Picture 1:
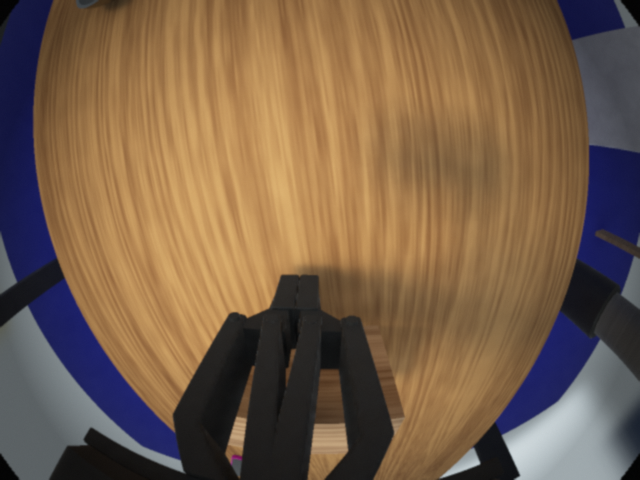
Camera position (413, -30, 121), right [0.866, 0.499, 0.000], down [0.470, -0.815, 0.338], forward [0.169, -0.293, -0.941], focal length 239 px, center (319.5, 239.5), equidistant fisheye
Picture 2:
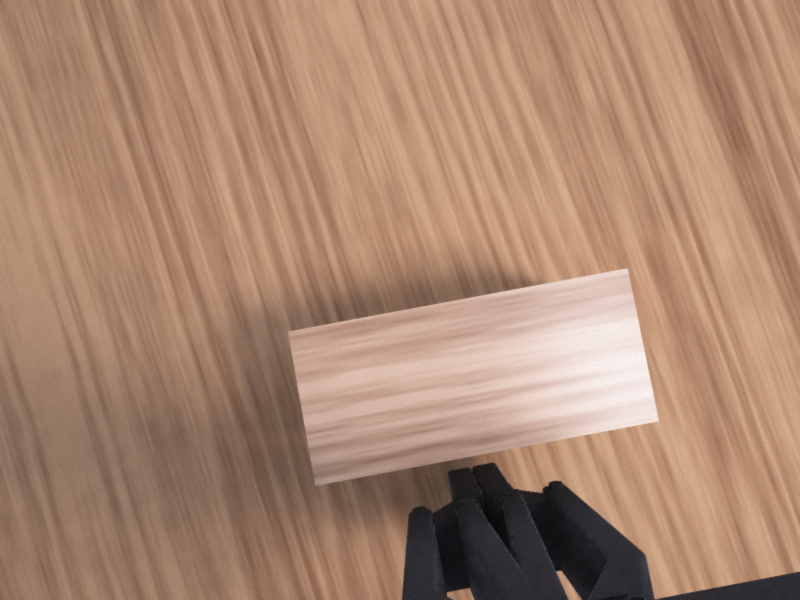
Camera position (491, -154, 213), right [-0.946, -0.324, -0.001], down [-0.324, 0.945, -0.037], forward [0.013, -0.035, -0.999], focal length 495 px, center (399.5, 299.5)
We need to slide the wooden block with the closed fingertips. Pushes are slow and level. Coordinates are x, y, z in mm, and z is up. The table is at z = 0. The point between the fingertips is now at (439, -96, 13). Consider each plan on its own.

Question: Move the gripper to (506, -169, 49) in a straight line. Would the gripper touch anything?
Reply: Yes

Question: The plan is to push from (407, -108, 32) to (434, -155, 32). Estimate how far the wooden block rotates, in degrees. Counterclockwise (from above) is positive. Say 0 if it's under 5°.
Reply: 24

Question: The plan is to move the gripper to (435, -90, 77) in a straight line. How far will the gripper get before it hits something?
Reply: All the way

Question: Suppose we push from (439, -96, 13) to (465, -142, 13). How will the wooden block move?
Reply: It slides along with almost no turn.

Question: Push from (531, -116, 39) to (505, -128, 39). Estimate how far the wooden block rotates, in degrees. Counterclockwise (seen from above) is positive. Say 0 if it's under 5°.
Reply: 0

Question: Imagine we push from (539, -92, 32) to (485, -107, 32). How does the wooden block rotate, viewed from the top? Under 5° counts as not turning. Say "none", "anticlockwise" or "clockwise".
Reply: anticlockwise

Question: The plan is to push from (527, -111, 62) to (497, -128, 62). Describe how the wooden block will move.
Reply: It slides along with almost no turn.

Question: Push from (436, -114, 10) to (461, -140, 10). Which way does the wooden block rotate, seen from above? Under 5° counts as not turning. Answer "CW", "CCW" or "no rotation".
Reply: no rotation

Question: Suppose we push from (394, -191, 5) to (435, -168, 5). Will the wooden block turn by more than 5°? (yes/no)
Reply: no

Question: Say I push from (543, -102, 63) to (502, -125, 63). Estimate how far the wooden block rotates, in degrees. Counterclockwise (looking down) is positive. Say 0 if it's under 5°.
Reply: 0

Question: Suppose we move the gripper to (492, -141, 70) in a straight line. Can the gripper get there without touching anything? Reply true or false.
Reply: false

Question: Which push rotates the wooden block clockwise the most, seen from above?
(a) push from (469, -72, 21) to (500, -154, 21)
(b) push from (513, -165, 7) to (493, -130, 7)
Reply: (a)

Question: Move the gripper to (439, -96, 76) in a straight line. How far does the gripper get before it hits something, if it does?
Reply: All the way
